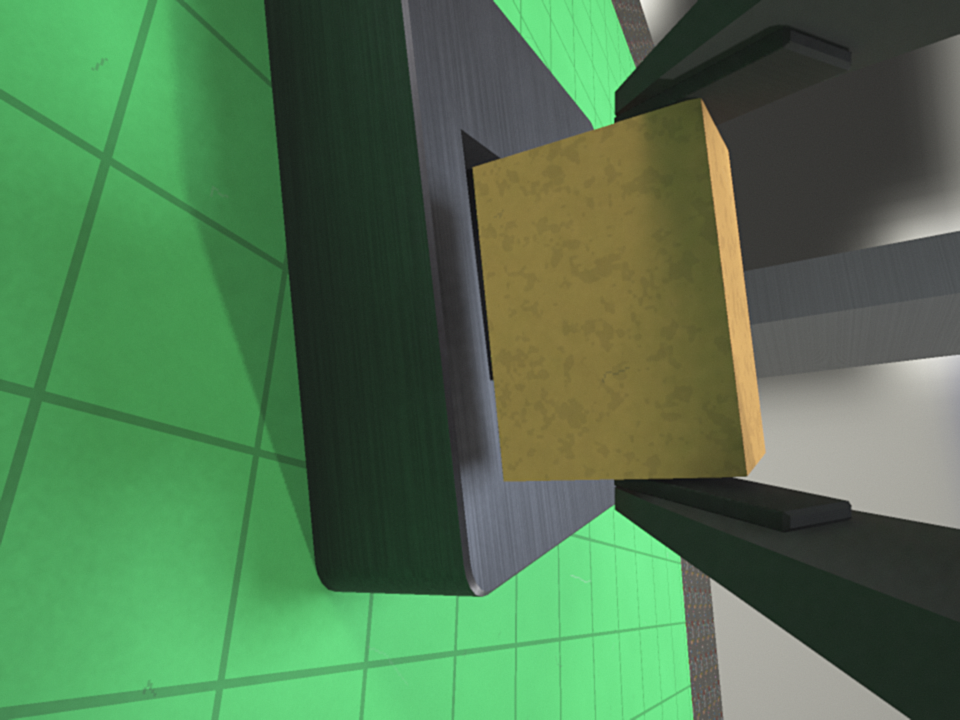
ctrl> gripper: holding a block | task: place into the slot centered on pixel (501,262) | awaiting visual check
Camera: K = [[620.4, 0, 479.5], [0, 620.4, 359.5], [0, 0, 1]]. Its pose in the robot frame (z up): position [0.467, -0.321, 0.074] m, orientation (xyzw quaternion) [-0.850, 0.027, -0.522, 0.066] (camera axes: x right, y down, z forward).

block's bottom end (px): (521, 326)
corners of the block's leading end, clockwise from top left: (472, 167), (535, 201), (562, 460), (503, 481)
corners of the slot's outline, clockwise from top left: (460, 128), (511, 166), (537, 379), (489, 380)
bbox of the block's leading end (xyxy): [472, 167, 562, 481]
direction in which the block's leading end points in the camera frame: [-0.86, 0.11, 0.49]
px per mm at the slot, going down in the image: 5.5
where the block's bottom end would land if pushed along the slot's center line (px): (465, 336)
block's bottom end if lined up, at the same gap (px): (550, 251)

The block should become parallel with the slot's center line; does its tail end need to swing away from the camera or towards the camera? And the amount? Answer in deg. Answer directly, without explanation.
away, 3°

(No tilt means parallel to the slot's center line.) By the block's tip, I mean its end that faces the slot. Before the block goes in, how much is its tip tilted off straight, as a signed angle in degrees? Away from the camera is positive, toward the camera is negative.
+3°

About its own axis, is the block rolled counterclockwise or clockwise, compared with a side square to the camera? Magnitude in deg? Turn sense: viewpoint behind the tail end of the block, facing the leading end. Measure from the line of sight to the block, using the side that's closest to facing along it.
clockwise, 7°

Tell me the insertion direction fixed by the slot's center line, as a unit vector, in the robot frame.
[0.00, 0.00, -1.00]

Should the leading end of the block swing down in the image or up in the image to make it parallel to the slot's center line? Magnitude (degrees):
down, 1°

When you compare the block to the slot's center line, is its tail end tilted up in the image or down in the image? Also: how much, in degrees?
down, 1°

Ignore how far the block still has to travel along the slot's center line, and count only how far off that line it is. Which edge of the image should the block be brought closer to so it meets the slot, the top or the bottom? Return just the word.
top

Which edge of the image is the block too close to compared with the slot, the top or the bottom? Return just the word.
bottom

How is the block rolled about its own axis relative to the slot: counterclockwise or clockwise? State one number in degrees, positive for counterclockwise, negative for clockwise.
1

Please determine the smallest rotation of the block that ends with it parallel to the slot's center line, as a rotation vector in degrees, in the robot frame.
[-2, 3, 0]

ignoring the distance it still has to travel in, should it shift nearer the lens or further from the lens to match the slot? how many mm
further from the lens, 20 mm

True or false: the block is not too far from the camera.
True
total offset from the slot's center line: 23 mm
